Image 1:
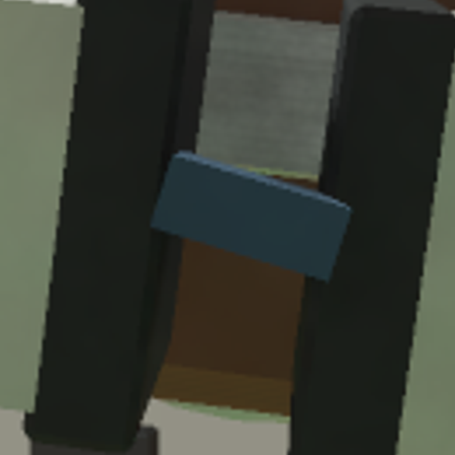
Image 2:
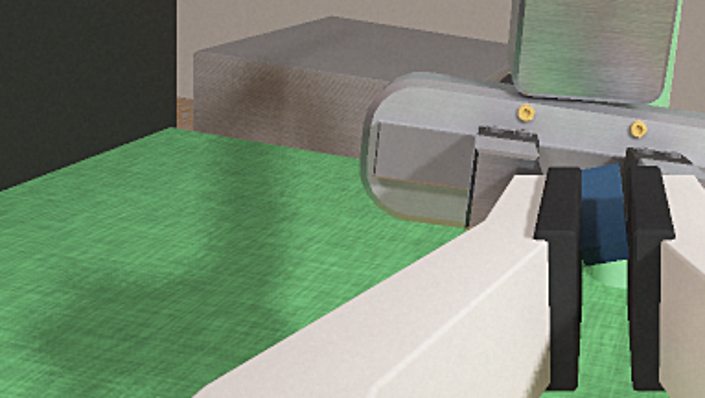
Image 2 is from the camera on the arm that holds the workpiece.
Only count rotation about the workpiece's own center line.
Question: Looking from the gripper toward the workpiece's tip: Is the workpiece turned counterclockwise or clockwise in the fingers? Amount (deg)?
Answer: counterclockwise, 10 deg
